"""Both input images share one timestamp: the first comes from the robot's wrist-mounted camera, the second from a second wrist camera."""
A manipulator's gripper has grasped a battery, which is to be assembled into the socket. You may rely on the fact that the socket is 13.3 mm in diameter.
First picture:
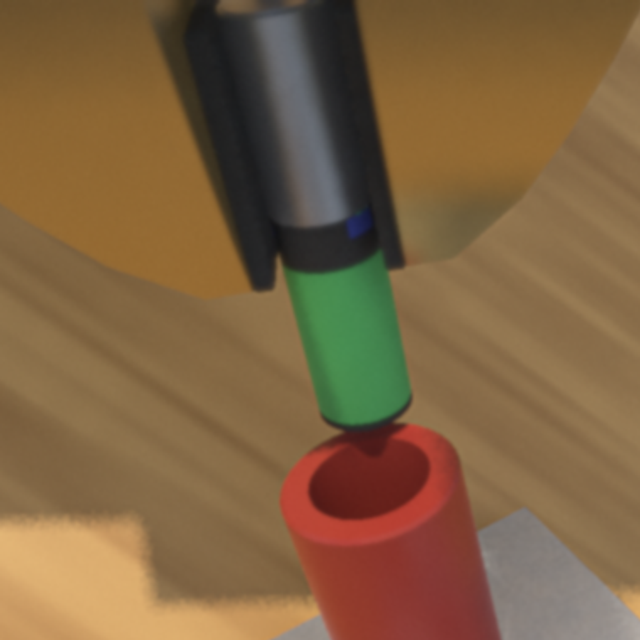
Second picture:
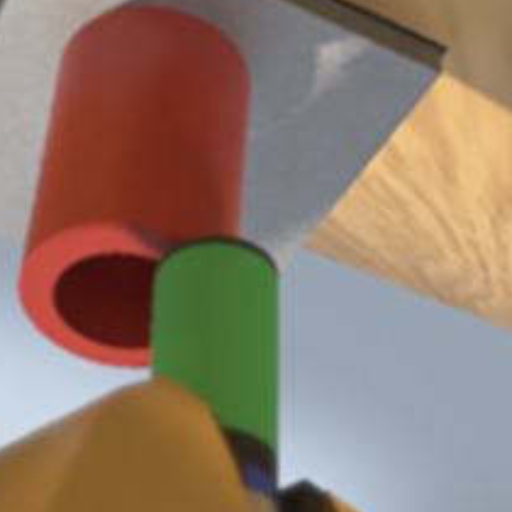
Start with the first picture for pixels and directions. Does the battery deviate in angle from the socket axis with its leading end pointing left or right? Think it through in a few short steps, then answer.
Leading end at (366, 406)
30 mm back along its center line: (308, 149)
If it were straight, that would be at (293, 153)
The difference has a component of 16.0 px right
At about 10.6 px/mm, that's 16.0 / 10.6 = 1.5 mm
Its rear end leans asin(1.5 / 30) = 3° that way, so its leading end points left
Final answer: Left

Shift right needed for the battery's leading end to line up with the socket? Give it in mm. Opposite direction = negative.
-2.0

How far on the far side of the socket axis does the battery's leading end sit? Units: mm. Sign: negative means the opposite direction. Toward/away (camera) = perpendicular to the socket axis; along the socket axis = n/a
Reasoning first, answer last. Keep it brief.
The first picture: leading end at (366, 406), socket at (369, 477)
The second picture: leading end at (217, 272), socket at (125, 302)
Let g be the gap along the axis, d the offset away from the first picture's camera, and s the offset to the right in the first picture
s ≈ 2.0 mm
In the first picture it looks 7.7 mm out along the axis: 0.79 g + 0.62 d - 0.01 s = 7.7
In the second picture it looks -3.6 mm out along the axis: 0.75 g - 0.54 d + 0.37 s = -3.6
Solving: g = 1.7 mm, d = 10.3 mm
Final answer: +10.3
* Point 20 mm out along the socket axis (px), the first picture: (319, 316)
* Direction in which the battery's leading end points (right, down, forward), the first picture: [0.12, 0.78, 0.61]
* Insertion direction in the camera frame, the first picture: [0.17, 0.77, 0.62]
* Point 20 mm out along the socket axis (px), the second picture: (101, 486)
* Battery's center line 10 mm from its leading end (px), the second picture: (214, 366)
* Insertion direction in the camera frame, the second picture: [0.06, -0.80, 0.59]
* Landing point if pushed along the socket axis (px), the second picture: (219, 258)
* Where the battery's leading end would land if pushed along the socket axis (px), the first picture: (370, 418)

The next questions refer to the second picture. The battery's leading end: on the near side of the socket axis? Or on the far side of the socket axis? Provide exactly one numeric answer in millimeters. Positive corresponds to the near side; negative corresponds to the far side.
+7.2

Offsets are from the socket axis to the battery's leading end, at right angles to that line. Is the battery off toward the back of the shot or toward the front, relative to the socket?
Toward the front

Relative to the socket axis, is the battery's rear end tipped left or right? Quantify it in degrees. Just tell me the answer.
Right, 2°

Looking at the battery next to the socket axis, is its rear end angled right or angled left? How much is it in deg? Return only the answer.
Right, 2°
